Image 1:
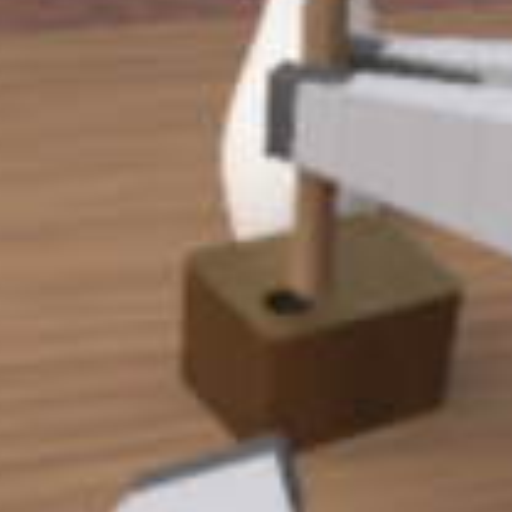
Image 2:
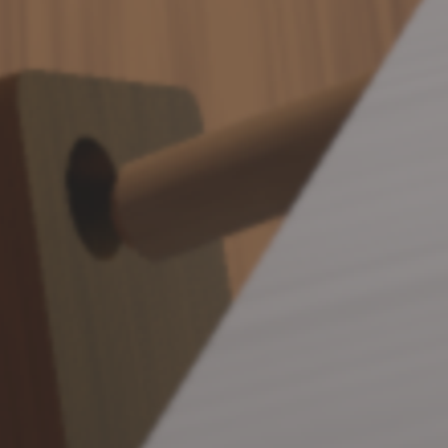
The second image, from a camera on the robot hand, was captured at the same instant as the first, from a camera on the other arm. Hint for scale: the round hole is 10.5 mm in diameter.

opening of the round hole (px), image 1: (286, 302)
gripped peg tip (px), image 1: (311, 289)
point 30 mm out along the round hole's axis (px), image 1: (298, 165)
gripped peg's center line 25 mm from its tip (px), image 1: (316, 181)
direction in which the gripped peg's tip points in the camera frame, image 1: [-0.02, 0.73, 0.68]
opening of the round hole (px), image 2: (96, 197)
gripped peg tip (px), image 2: (129, 217)
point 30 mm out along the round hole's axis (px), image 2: (434, 110)
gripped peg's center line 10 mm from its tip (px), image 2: (239, 176)
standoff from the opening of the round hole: 5 mm
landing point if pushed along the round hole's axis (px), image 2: (76, 231)
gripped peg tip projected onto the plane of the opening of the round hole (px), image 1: (309, 309)

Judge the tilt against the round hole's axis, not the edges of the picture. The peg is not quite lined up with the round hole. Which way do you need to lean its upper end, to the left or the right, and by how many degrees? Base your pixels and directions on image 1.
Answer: To the right, 2°

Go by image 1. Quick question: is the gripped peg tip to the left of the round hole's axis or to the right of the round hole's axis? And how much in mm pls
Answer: 5 mm right

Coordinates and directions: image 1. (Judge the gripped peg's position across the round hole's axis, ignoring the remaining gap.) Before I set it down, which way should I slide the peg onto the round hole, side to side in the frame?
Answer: Left

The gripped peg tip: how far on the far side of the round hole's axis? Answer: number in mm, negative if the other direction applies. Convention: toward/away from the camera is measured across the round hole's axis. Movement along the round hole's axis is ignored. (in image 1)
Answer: -2

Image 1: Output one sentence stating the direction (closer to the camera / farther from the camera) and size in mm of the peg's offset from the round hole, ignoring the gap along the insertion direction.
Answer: The peg is 2 mm closer to the camera.

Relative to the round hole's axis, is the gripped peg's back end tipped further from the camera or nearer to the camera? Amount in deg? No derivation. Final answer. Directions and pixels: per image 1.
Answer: 6 degrees nearer

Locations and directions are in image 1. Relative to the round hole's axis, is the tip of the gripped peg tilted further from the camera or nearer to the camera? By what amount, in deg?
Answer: 6 degrees further

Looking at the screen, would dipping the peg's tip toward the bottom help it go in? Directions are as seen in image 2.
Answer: No

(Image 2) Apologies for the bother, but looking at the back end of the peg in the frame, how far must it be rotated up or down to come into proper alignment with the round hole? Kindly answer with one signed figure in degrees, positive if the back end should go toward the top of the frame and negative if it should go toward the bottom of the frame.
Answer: -6°

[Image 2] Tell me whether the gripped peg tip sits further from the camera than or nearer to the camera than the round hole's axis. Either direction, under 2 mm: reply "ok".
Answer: nearer
